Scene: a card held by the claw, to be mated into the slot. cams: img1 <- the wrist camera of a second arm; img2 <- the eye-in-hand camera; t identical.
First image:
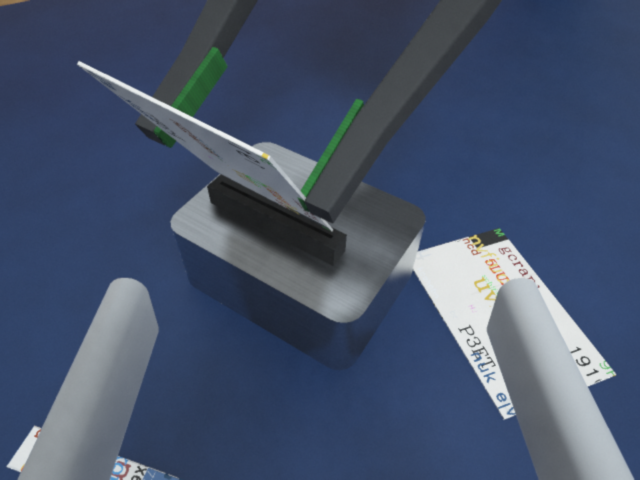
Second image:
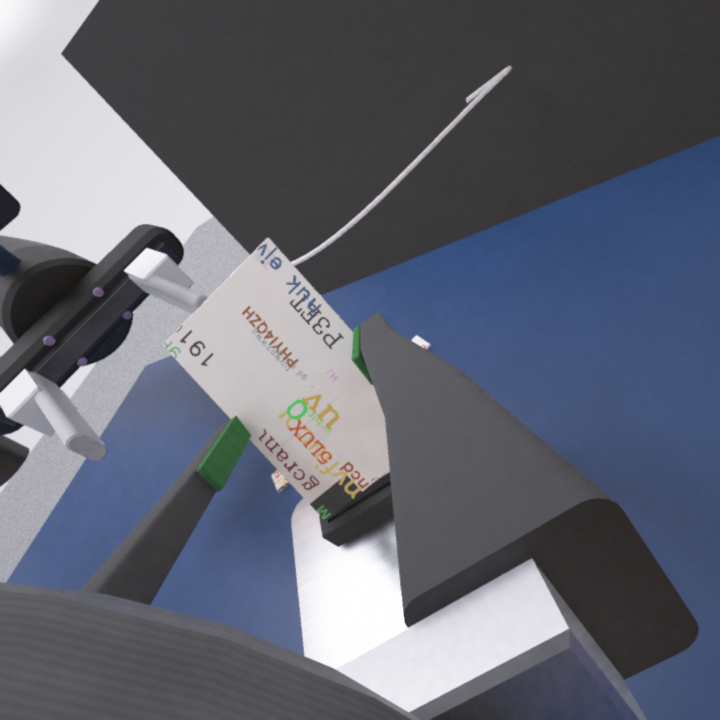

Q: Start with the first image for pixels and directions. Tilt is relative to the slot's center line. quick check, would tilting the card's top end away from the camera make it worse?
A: no
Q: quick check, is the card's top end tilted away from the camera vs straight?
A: no
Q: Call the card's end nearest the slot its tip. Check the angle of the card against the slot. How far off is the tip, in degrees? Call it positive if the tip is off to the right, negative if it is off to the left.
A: +14°
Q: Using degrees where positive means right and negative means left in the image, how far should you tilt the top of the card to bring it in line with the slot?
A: 14°
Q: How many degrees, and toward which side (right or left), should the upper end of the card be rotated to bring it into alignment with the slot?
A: 14° to the right
